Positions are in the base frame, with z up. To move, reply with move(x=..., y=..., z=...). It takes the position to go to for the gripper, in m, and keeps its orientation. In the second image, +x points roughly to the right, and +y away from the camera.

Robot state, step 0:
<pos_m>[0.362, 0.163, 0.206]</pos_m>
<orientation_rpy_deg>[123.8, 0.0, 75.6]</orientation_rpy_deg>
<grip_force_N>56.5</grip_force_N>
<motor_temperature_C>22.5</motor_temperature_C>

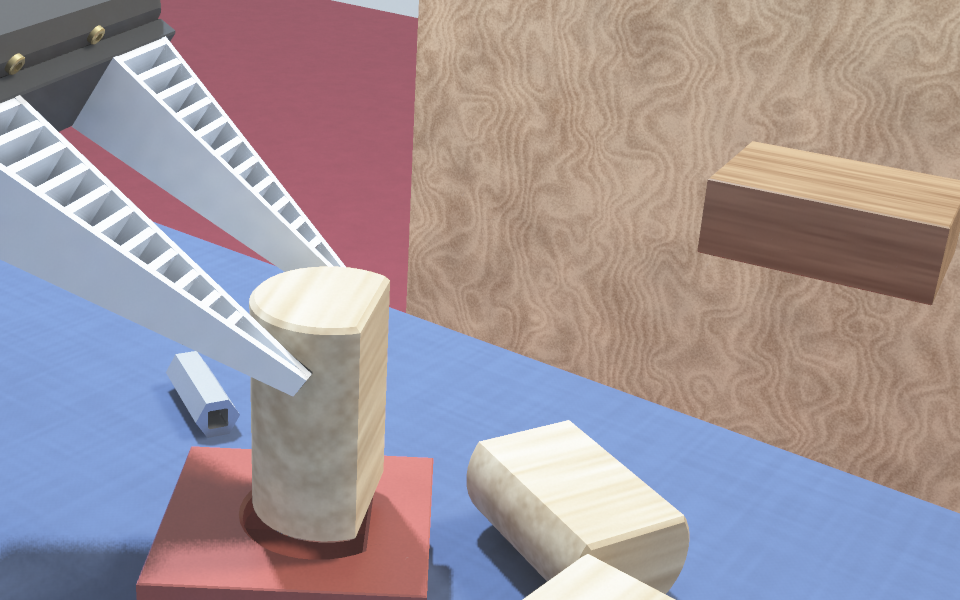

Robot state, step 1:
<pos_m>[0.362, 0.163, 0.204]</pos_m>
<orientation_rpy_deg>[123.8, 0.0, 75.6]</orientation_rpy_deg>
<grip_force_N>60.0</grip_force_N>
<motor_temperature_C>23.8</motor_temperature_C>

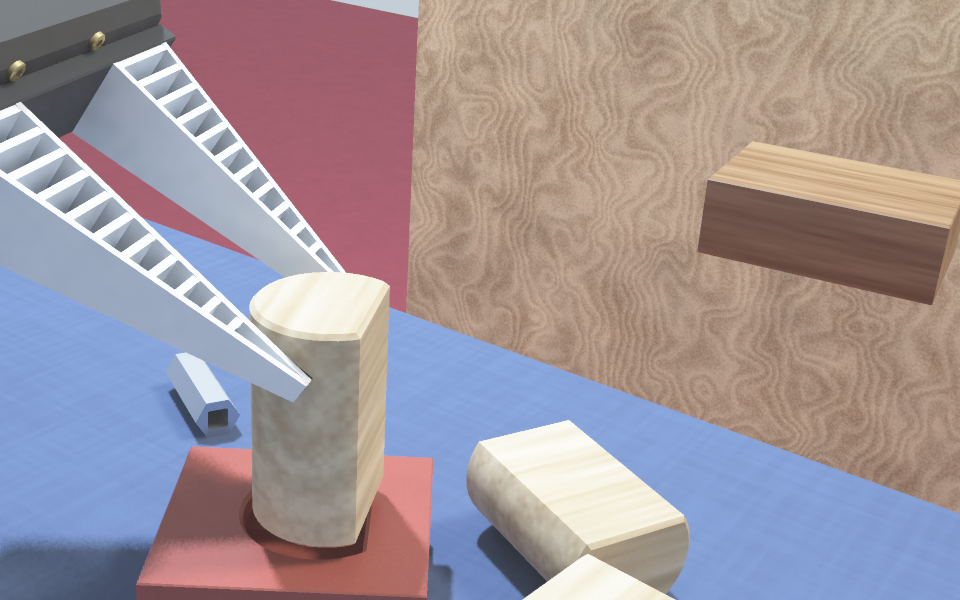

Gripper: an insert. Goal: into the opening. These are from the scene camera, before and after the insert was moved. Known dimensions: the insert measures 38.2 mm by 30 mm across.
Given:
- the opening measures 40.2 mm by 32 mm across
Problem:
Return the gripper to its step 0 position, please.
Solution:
move(x=0.362, y=0.163, z=0.206)

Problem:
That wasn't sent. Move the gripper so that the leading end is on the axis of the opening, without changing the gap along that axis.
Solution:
move(x=0.360, y=0.166, z=0.204)
